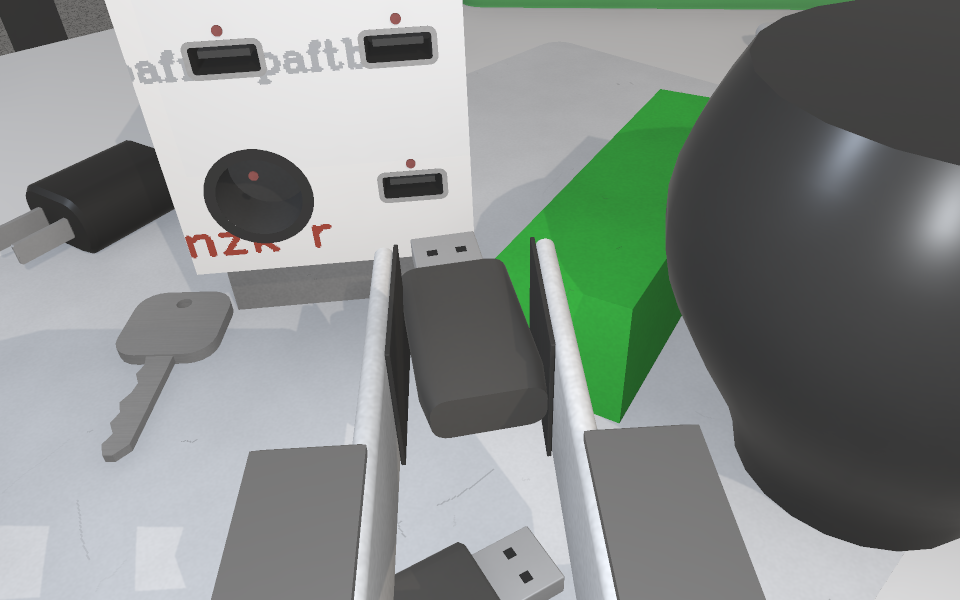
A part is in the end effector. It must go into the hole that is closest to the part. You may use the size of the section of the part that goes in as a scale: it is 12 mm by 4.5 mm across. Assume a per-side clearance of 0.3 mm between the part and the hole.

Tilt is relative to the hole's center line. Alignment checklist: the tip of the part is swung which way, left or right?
left
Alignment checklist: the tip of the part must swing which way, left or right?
right
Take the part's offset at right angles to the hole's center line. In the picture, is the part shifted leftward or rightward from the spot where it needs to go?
It's shifted rightward.
